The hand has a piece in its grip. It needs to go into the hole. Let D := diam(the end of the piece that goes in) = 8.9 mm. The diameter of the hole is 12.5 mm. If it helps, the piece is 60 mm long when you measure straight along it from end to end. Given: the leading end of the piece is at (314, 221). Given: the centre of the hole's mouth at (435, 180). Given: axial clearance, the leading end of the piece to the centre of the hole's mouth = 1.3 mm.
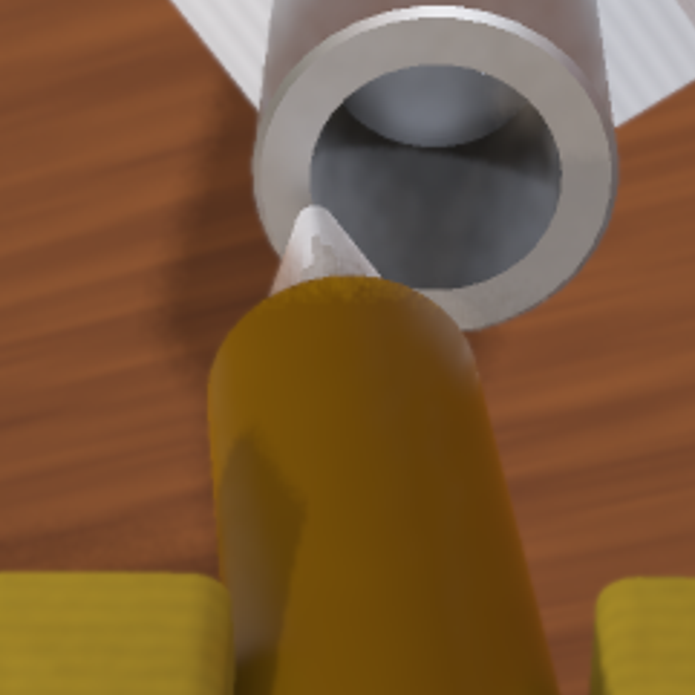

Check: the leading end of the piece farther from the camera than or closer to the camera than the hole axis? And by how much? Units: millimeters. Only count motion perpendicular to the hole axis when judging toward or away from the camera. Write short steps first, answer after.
Tip at (314, 221), hole at (435, 180)
Gap along the axis ≈ 1.3 mm
Pushed straight in, it lands at (315, 209)
Its miss has a component of 33.6 px farther from the camera
Scale that way ≈ 17.98 px/mm
Offset = 33.6 / 17.98 = 1.9 mm
Final answer: 1.9 mm farther
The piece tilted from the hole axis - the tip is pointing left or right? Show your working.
Tip at (314, 221)
30 mm back along its center line: (369, 555)
If it were straight, that would be at (287, 576)
The difference has a component of 81.5 px right
At about 25.18 px/mm, that's 81.5 / 25.18 = 3.2 mm
Its back end leans asin(3.2 / 30) = 6° that way, so its tip points left
Final answer: Left
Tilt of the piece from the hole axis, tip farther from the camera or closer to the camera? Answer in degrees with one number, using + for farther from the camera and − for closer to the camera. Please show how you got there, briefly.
Tip at (314, 221)
30 mm back along its center line: (369, 555)
If it were straight, that would be at (287, 576)
The difference has a component of 20.6 px closer to the camera
At about 20.51 px/mm, that's 20.6 / 20.51 = 1.0 mm
Its back end leans asin(1.0 / 30) = 2° that way, so its tip points farther from the camera
Final answer: +2
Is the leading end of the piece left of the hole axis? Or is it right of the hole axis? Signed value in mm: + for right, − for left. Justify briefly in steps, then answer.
Tip at (314, 221), hole at (435, 180)
Gap along the axis ≈ 1.3 mm
Pushed straight in, it lands at (315, 209)
Its miss has a component of 118.7 px left
Scale that way ≈ 20.14 px/mm
Offset = 118.7 / 20.14 = 5.9 mm
Final answer: -5.9
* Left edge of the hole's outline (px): (309, 175)
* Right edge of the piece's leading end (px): (332, 221)
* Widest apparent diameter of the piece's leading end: 36 px
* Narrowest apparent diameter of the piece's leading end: 32 px
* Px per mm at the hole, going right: 20.2
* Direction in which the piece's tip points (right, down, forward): [-0.09, -0.52, 0.85]
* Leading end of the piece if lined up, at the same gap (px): (435, 192)
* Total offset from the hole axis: 6.2 mm
